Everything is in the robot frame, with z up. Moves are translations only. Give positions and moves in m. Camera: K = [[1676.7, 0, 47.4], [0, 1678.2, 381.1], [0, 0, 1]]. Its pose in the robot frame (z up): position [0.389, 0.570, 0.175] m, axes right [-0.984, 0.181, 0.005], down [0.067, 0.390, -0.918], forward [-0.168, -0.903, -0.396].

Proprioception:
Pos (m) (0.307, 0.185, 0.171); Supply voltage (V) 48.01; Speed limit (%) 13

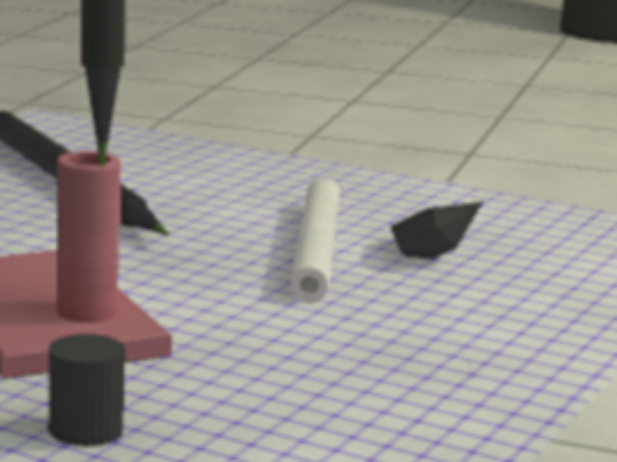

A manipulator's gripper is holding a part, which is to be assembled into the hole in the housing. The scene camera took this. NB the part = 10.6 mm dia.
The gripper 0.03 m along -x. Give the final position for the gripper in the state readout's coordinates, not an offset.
(0.277, 0.185, 0.171)
